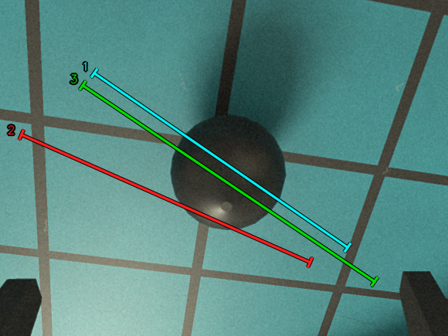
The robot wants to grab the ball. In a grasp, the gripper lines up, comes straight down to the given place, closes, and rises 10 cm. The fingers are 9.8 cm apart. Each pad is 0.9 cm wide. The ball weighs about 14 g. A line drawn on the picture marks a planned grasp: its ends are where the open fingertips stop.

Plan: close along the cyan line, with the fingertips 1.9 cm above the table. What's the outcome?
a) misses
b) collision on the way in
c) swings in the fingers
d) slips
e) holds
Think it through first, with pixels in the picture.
Open fingertips: (94, 73) and (347, 247)
Way in: clear.
The fingers overlap it by 1.7 cm from their tips.
Width at the pads: 3.4 cm
Once gripped, the pads press on it about 10° from head-on.
Weight: about 14 g
Center of mass: (228, 172), 0.3 cm horizontally from the middle of where it's gripped
The pads can hold that.
Answer: e
